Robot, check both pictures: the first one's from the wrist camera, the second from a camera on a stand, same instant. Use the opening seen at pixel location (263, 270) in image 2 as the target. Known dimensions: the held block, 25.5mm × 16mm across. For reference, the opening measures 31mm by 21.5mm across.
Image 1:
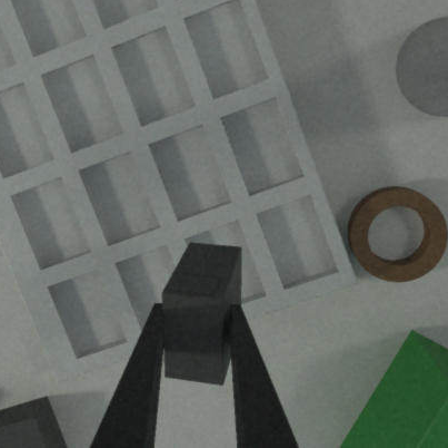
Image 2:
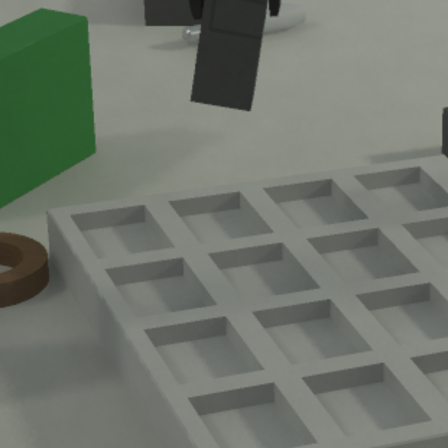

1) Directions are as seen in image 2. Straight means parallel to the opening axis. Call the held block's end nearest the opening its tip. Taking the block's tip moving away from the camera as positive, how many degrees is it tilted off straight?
-9°

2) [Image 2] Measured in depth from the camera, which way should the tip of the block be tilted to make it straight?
Away from the camera

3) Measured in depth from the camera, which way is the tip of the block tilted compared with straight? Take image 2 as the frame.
Toward the camera

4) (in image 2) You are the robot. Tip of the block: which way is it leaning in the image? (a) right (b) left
b

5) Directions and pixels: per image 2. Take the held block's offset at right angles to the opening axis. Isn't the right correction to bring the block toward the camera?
Yes

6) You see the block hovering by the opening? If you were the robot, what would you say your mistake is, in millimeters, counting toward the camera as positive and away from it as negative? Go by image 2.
-28 mm

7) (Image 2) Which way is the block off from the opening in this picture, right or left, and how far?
Left, 10 mm
